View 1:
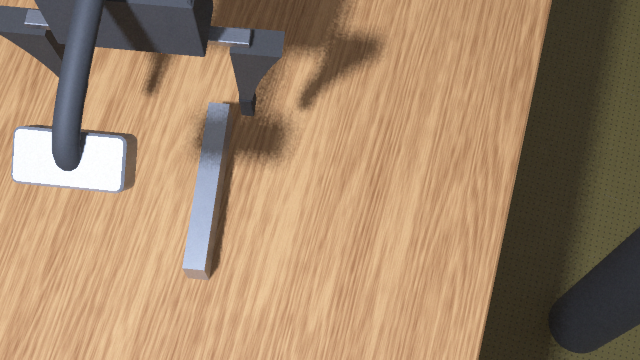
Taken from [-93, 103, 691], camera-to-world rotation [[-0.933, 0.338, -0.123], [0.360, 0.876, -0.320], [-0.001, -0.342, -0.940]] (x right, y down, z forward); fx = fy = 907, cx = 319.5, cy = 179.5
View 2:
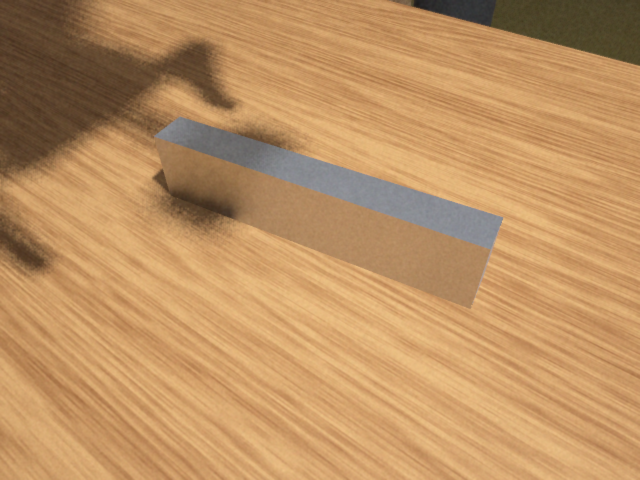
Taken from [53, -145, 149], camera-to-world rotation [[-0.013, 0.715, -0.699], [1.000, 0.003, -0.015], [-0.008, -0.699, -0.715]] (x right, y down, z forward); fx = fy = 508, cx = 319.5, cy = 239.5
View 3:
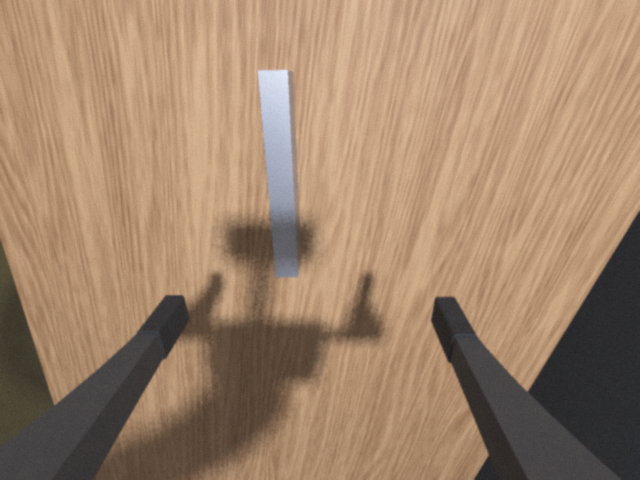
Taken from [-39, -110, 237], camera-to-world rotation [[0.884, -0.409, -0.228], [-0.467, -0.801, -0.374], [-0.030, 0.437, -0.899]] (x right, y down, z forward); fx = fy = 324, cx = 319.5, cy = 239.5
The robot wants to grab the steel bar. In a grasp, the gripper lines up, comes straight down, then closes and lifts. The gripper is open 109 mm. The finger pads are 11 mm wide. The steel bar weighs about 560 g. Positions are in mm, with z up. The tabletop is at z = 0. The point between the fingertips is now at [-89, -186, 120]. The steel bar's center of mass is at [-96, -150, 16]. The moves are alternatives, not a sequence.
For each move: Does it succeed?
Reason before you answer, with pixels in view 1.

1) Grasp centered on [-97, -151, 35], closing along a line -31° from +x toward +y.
Open fingertips: [138, 169] and [276, 192]
Their height above the table: 35 mm
Way in: clear.
Between the pads: nothing. They close 4 mm short of it.
Answer: No.

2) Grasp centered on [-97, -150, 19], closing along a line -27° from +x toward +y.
Open fingertips: [140, 182] and [278, 195]
Their height above the table: 19 mm
Way in: clear.
The fingers overlap it by 12 mm from their tips.
Width at the pads: 16 mm
Once gripped, the pads press on it head-on.
Weight: about 560 g
Center of mass: [208, 190], 1 mm horizontally from the middle of where it's gripped
The pads can hold that.
Answer: Yes.

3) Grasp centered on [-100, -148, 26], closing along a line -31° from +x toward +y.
Open fingertips: [145, 175] and [282, 197]
Their height above the table: 26 mm
Way in: clear.
The fingers overlap it by 6 mm from their tips.
Width at the pads: 17 mm
Once gripped, the pads press on it head-on.
Weight: about 560 g
Center of mass: [208, 190], 0 mm horizontally from the middle of where it's gripped
The pads can hold that.
Answer: Yes.

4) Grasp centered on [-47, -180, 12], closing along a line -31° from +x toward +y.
Open fingertips: [72, 168] and [205, 190]
Their height above the table: 12 mm
Way in: a finger hits the steel bar at [202, 190].
Answer: No.

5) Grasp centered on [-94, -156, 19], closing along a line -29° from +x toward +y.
Open fingertips: [135, 173] and [271, 191]
Their height above the table: 19 mm
Way in: clear.
The fingers overlap it by 12 mm from their tips.
Width at the pads: 17 mm
Once gripped, the pads press on it head-on.
Weight: about 560 g
Center of mass: [208, 190], 4 mm horizontally from the middle of where it's gripped
The pads can hold that.
Answer: Yes.

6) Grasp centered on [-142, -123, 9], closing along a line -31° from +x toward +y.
Open fingertips: [209, 192] and [344, 215]
Their height above the table: 9 mm
Way in: a finger hits the steel bar at [206, 175].
Answer: No.
